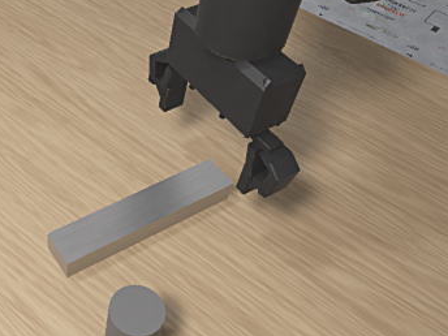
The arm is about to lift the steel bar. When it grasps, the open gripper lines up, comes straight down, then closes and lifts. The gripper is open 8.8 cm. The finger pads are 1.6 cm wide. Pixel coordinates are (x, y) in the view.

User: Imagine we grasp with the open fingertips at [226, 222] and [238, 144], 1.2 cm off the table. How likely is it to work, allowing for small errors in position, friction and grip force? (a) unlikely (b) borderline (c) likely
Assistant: a
